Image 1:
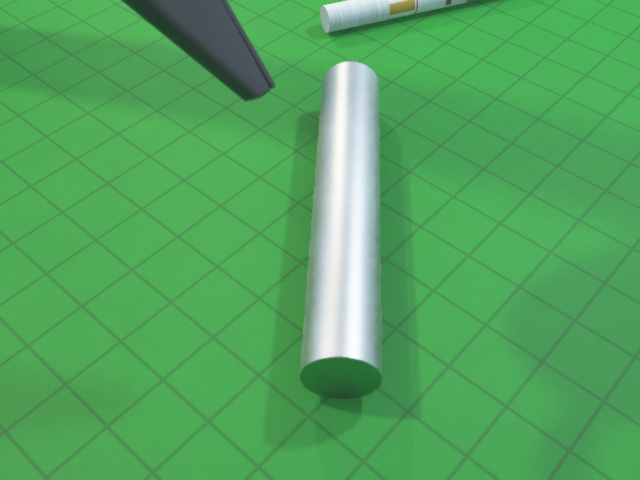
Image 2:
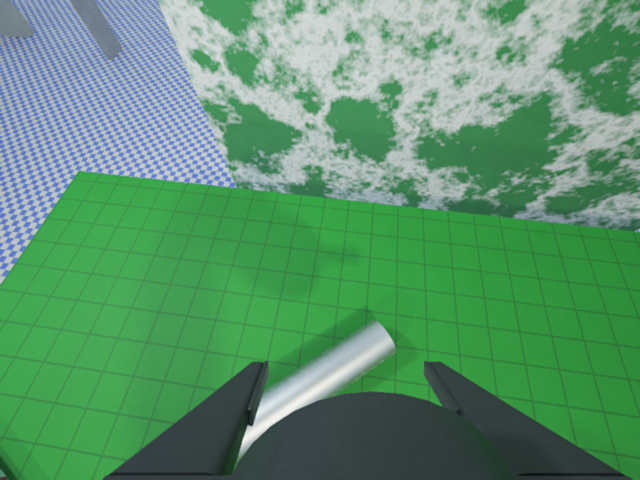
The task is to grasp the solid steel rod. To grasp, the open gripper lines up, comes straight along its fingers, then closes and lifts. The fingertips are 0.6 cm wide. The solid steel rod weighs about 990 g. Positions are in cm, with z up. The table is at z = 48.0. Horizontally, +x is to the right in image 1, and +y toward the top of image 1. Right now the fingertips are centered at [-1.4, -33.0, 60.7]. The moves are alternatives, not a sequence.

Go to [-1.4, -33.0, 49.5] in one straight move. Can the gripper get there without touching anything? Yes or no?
No

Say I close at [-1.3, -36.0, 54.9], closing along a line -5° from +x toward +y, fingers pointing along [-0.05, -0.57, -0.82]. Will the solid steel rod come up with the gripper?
No.

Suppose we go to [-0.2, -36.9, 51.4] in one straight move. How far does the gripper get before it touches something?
All the way
